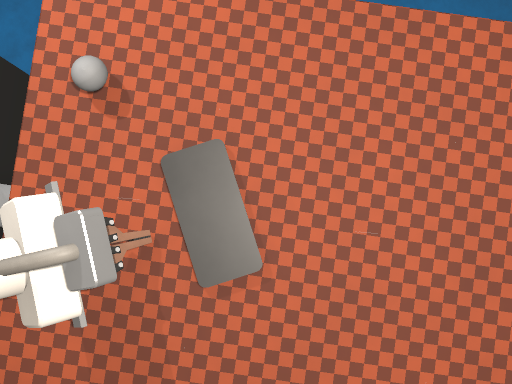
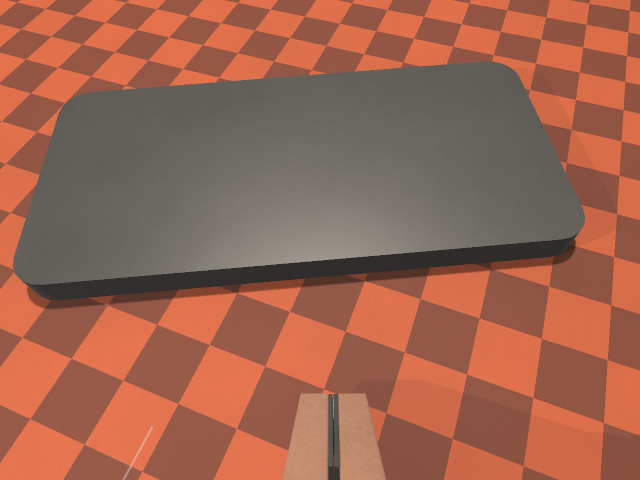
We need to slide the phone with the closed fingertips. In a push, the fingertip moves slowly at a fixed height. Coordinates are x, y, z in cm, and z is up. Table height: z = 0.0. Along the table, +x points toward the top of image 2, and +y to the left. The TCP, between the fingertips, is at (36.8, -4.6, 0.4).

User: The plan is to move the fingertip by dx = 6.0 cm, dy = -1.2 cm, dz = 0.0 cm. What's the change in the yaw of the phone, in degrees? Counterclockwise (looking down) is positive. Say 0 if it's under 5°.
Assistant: 18
